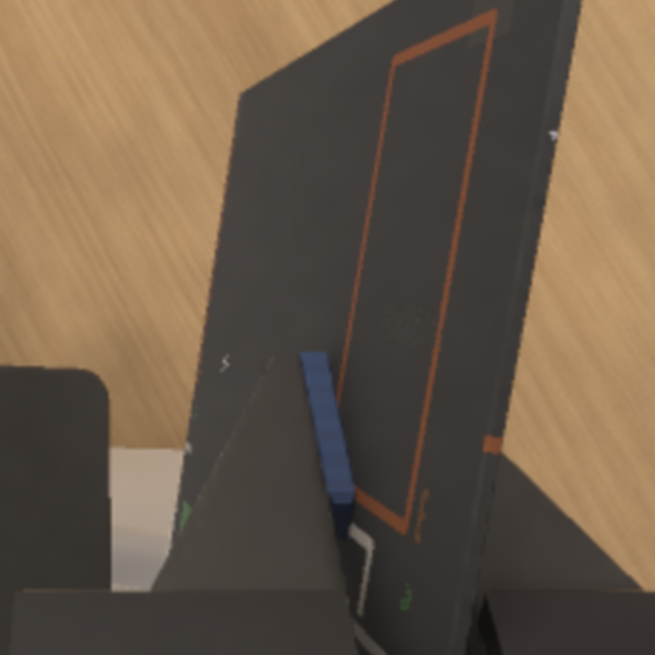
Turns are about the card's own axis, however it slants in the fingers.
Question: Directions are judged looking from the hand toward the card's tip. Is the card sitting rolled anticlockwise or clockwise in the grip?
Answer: Clockwise
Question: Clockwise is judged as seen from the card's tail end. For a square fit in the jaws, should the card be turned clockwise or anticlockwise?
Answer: Anticlockwise
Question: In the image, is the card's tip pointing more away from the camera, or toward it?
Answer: Away
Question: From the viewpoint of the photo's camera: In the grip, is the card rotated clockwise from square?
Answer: Yes
